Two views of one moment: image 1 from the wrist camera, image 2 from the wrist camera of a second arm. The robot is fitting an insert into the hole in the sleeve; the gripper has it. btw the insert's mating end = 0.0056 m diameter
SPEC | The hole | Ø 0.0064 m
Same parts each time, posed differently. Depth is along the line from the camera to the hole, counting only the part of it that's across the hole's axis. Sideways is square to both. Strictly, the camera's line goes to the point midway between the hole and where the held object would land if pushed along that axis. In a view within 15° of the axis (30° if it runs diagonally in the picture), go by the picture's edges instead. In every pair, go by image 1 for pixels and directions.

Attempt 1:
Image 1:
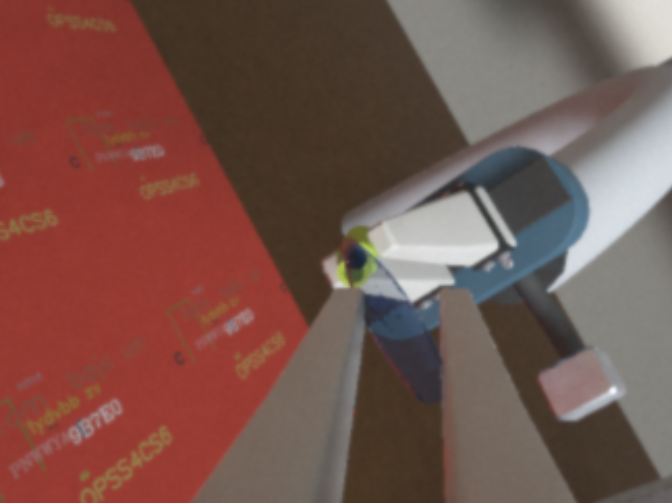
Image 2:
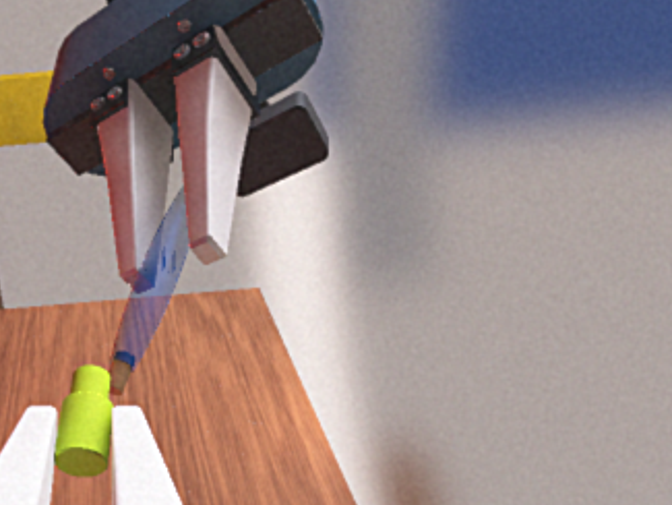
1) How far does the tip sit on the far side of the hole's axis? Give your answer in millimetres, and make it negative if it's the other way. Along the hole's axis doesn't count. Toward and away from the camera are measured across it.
-8.7

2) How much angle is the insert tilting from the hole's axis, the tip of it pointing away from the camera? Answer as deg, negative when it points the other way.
7

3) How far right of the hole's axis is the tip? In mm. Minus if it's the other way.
-3.5

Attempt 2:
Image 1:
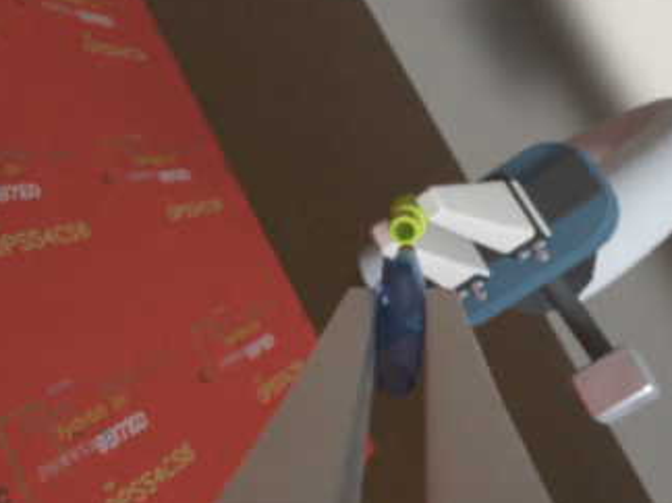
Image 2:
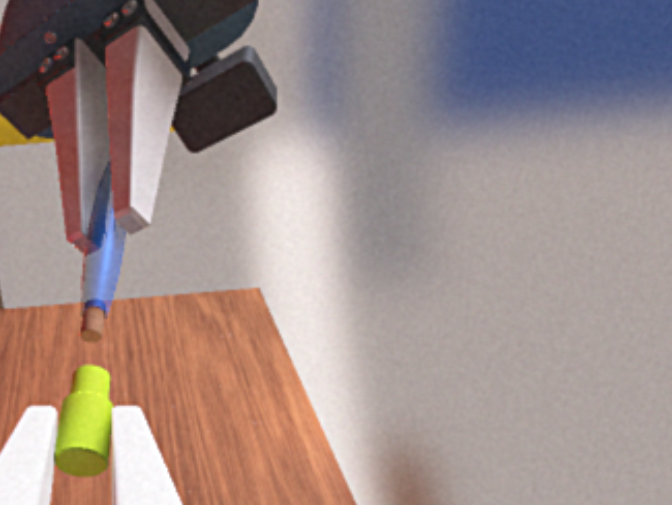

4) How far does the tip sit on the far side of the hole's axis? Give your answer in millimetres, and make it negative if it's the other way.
3.2

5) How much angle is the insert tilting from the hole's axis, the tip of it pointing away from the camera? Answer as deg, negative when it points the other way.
0

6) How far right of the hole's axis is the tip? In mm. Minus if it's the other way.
1.9

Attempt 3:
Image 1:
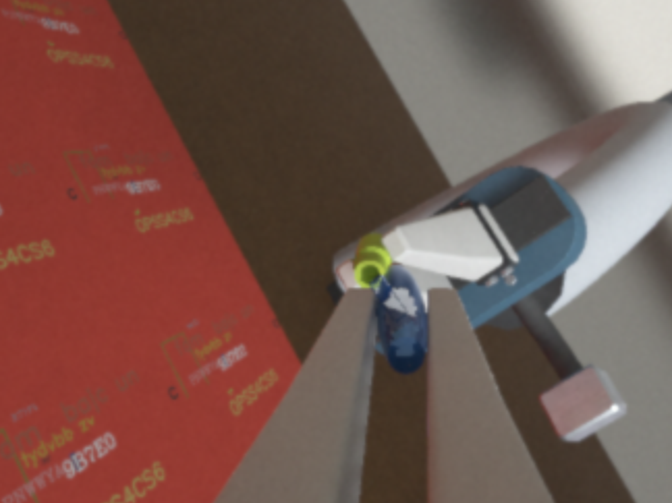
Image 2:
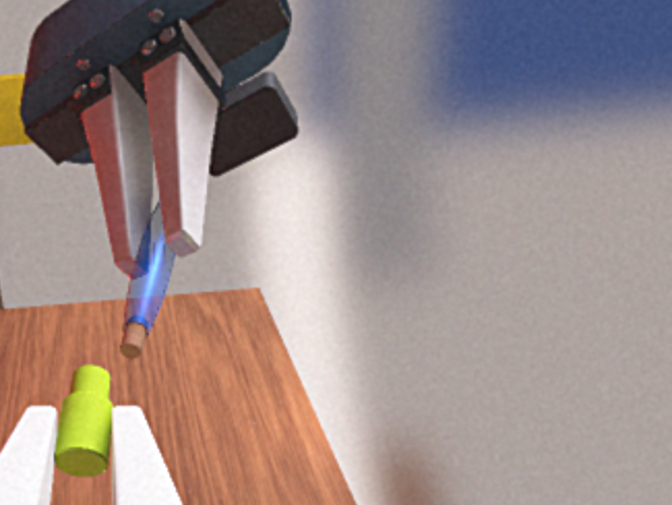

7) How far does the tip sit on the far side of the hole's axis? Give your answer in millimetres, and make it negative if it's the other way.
-5.6

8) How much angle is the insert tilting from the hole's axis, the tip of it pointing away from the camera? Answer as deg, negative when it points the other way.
9

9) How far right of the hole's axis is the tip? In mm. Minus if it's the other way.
7.6

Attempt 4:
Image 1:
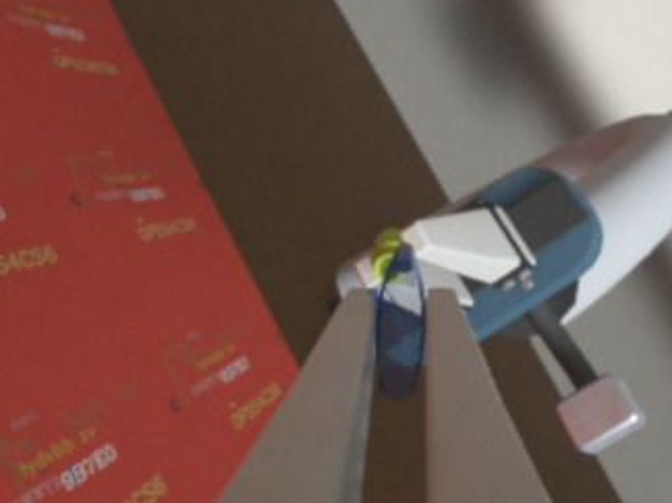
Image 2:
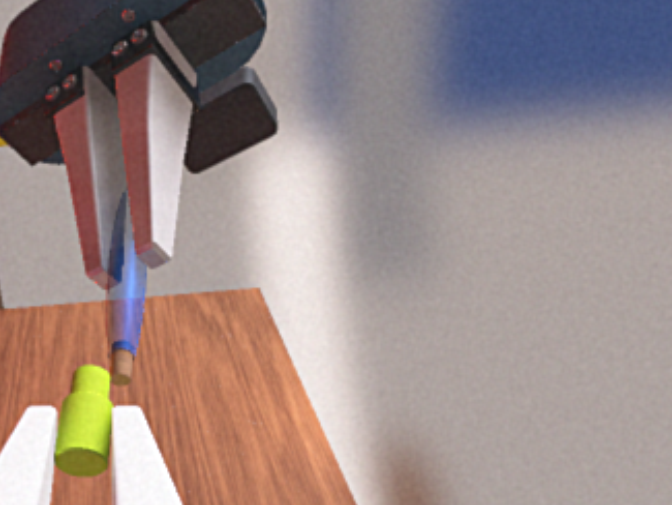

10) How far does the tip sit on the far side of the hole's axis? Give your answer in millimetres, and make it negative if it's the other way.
-6.5

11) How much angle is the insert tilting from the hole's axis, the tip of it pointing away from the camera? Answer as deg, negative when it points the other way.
-2

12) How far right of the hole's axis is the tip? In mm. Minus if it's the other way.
3.7

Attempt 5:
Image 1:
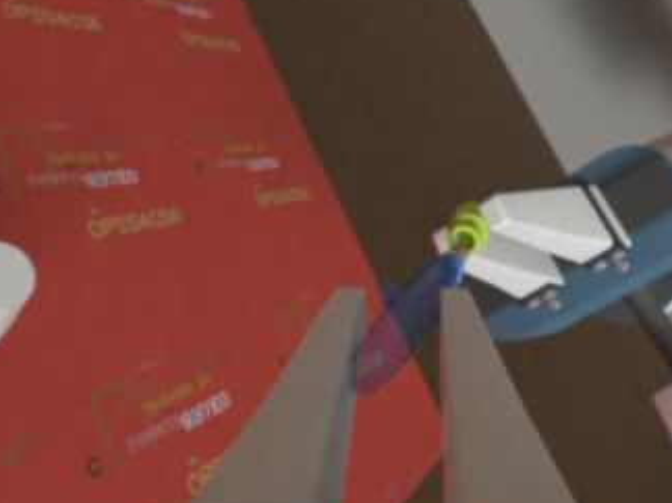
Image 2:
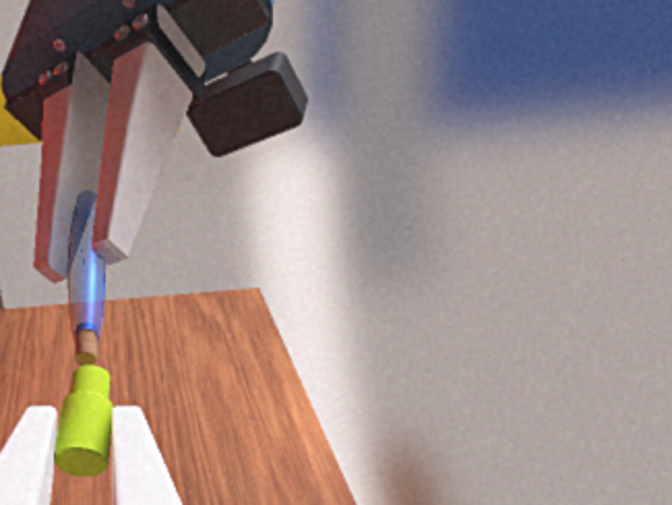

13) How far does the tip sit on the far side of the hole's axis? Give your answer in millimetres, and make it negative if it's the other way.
2.3

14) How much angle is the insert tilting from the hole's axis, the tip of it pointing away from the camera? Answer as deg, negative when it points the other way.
-3

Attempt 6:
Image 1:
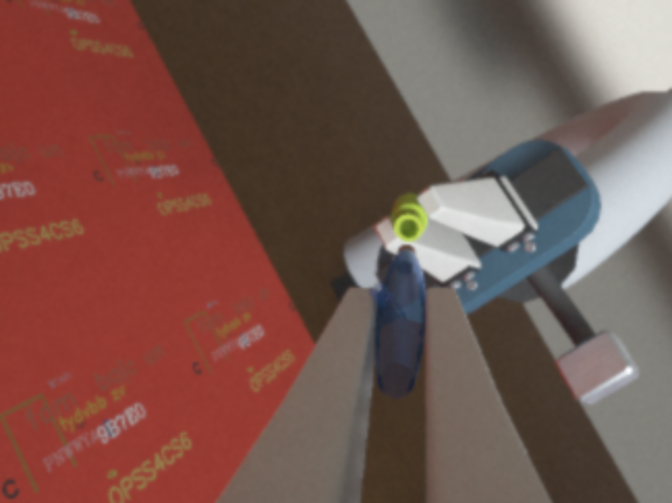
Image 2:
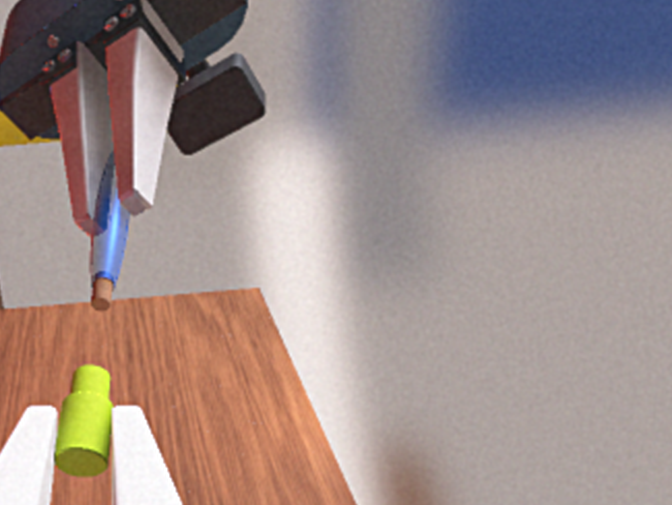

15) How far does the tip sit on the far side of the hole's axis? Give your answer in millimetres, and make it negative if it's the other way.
0.0

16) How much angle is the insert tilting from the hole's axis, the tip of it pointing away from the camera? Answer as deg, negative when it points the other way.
0

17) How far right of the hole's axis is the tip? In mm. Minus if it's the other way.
0.0
